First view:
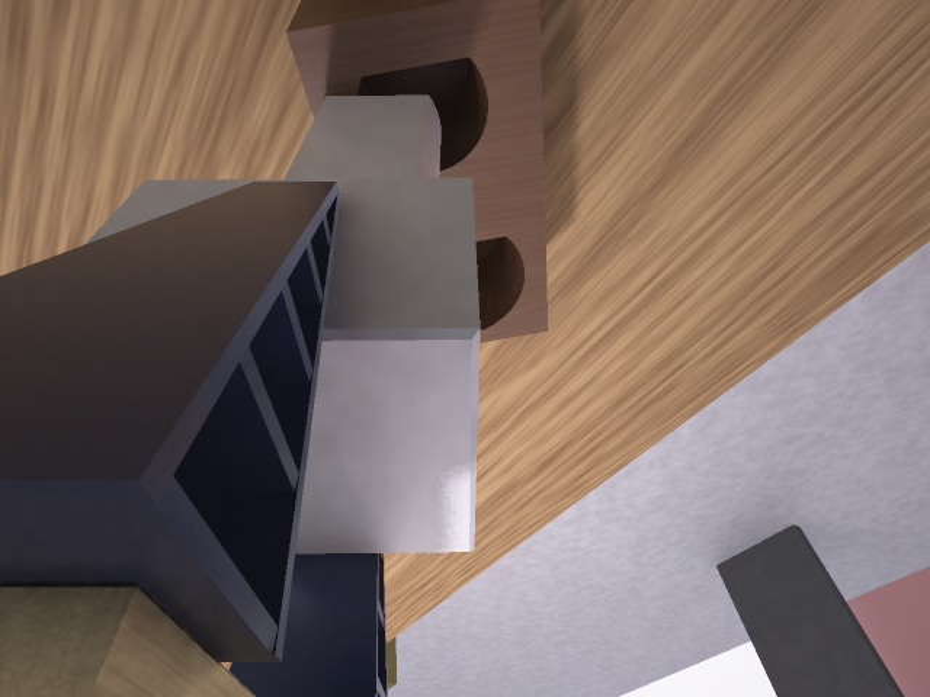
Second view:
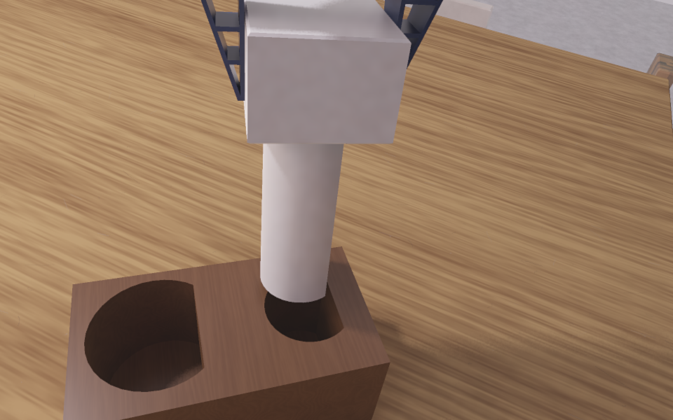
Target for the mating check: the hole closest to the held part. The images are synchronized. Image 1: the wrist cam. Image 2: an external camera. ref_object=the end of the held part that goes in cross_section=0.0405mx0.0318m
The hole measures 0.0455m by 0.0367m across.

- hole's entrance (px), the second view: [308, 304]
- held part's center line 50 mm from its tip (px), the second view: [304, 199]
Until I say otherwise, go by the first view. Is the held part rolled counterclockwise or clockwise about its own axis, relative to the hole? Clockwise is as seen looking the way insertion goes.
clockwise
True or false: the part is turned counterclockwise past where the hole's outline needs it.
False
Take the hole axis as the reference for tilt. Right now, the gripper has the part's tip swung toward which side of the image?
Right
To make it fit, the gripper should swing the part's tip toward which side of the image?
Left
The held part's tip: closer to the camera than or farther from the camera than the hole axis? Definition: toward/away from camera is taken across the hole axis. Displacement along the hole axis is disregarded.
farther
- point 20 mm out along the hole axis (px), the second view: [311, 279]
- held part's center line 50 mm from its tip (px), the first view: [363, 201]
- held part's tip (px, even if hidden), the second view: [298, 276]
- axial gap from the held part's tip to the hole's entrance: 6 mm
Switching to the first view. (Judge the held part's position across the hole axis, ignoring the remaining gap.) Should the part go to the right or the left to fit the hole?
It should go to the right.
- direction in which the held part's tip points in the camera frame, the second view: [-0.10, 0.81, 0.58]
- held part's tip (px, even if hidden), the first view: [381, 130]
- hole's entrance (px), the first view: [423, 110]
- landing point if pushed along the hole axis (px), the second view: [297, 283]
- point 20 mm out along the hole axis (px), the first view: [427, 133]
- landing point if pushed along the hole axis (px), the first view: [381, 124]
